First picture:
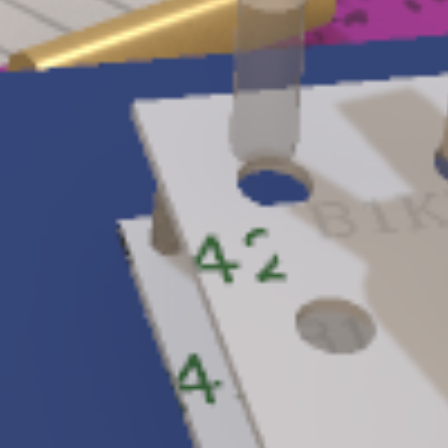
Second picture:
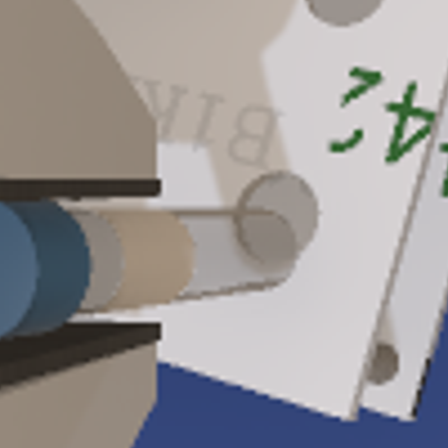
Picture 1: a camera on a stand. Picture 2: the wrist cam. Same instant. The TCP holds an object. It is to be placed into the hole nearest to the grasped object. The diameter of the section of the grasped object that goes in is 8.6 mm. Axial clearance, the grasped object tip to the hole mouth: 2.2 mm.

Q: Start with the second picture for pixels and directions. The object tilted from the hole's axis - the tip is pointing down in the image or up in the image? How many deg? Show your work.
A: Tip at (264, 249)
30 mm back along its center line: (109, 260)
If it were straight, that would be at (117, 201)
The difference has a component of 57.5 px down in the image
At about 12.06 px/mm, that's 57.5 / 12.06 = 4.8 mm
Its tail end leans asin(4.8 / 30) = 9° that way, so its tip points up in the image
Answer: Up, 9°

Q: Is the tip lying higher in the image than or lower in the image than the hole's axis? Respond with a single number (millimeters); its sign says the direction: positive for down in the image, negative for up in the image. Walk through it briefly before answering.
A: Tip at (264, 249), hole at (276, 216)
Gap along the axis ≈ 2.2 mm
Pushed straight in, it lands at (272, 251)
Its miss has a component of 34.3 px down in the image
Scale that way ≈ 9.3 px/mm
Offset = 34.3 / 9.3 = 3.7 mm
Answer: 3.7
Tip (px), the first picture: (262, 151)
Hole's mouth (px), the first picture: (274, 182)
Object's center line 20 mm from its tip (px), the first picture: (270, 16)
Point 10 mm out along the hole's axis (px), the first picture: (284, 123)
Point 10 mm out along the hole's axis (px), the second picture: (236, 201)
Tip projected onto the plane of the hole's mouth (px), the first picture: (261, 164)

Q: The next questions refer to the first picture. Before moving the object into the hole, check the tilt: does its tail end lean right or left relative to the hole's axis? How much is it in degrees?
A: Left, 5°

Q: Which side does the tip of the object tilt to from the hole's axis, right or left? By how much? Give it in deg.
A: Right, 5°
